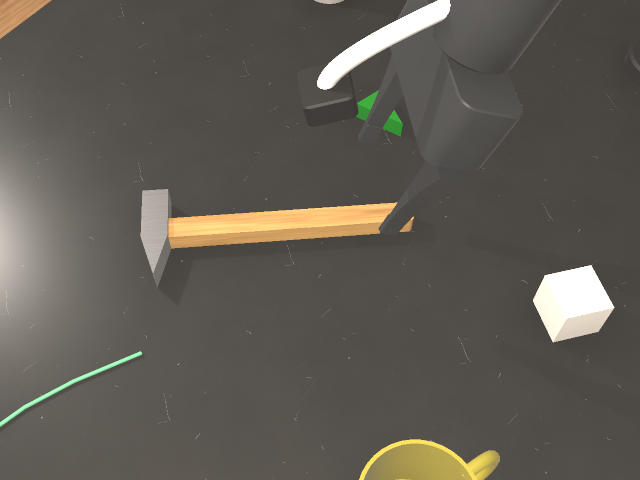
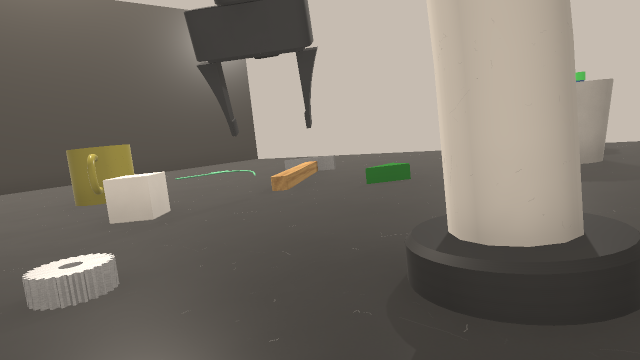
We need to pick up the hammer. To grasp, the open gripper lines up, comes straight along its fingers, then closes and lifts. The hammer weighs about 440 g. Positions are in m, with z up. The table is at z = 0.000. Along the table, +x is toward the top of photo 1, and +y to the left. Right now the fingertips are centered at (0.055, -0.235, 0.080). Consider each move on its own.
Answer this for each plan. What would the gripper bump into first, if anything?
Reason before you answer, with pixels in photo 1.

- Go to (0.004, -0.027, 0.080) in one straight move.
Path of the gripper's tip: (375, 184) to (138, 227)
Height above the table: 0.080 m to 0.080 m
Nothing is in the way.
Answer: Nothing

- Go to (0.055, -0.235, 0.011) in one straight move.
Path of the gripper's tip: (375, 184) to (370, 229)
Height above the table: 0.080 m to 0.011 m
Nothing is in the way.
Answer: Nothing
